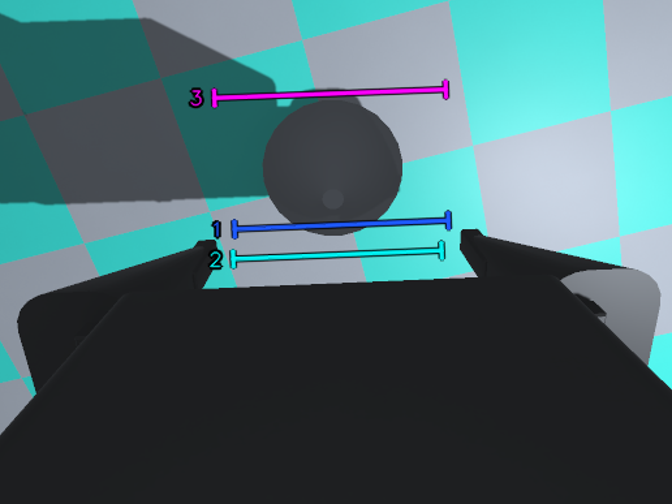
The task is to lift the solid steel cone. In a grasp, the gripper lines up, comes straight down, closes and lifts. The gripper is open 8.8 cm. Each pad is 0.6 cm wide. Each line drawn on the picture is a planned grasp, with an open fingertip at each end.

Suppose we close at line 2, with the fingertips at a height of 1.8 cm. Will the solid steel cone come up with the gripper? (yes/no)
no
